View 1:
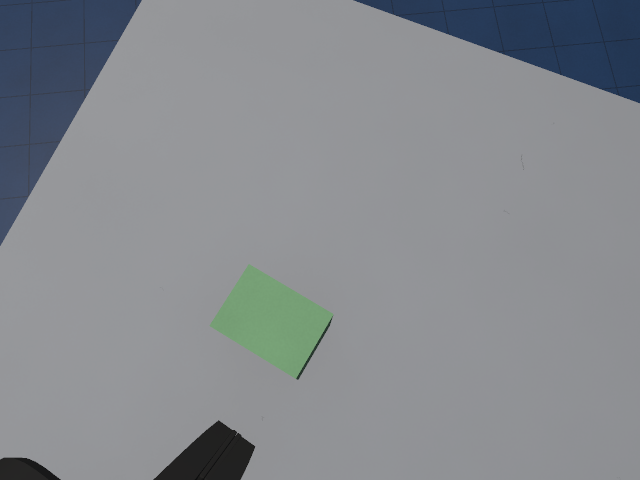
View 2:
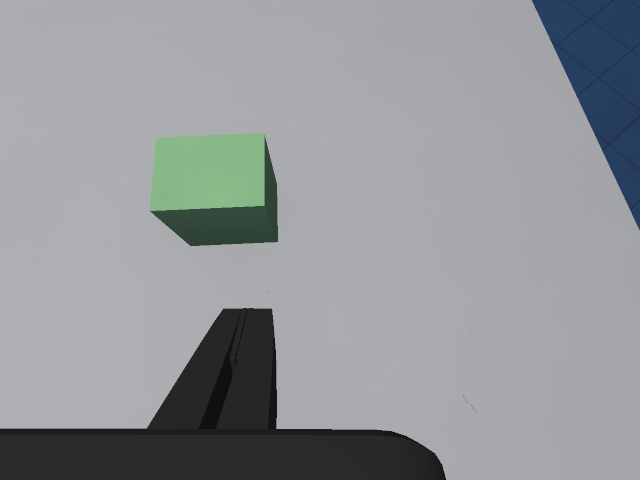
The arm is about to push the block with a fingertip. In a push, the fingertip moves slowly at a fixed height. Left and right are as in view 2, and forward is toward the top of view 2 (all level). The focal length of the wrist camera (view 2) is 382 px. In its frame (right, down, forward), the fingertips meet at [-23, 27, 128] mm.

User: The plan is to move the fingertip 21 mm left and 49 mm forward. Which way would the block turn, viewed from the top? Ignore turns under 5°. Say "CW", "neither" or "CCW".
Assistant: CW
